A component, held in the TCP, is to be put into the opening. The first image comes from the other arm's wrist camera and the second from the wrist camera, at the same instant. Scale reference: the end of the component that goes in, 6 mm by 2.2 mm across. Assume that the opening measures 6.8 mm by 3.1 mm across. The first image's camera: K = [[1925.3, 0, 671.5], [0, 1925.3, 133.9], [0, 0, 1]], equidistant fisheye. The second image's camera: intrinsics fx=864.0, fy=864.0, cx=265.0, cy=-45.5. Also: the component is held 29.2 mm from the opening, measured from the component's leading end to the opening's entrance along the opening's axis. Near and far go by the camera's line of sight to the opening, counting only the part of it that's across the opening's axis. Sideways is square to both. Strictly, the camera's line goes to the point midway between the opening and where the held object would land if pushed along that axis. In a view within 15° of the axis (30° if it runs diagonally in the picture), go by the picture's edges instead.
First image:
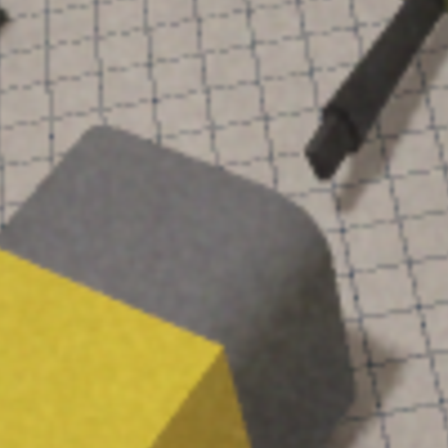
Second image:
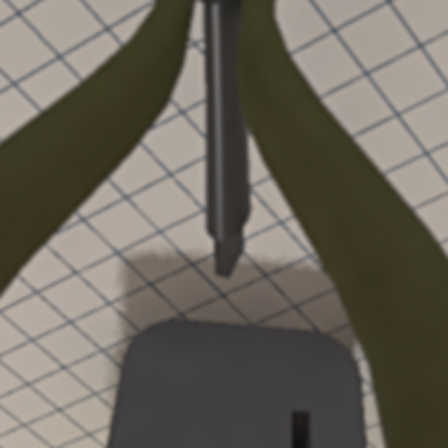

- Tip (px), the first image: (316, 166)
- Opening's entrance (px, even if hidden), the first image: (284, 318)
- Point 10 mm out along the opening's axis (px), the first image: (322, 266)
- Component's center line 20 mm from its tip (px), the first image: (374, 80)
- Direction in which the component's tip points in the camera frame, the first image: [-0.32, 0.64, -0.70]
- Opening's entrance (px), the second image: (302, 432)
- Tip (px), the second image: (230, 262)
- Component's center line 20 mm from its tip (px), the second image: (227, 147)
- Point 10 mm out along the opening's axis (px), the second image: (309, 390)
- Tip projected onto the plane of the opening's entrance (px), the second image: (216, 394)
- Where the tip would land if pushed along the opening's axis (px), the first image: (207, 307)
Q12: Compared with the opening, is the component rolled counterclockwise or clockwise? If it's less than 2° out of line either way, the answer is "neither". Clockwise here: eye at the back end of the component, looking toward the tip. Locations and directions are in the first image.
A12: Clockwise
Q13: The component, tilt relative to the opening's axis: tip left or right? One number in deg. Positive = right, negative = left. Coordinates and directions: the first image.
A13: +3
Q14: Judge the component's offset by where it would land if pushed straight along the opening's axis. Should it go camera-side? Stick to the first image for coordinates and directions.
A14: Yes.
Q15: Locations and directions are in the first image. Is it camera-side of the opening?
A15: No.
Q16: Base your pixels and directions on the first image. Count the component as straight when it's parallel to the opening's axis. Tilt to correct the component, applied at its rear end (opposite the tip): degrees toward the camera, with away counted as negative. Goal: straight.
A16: 6°
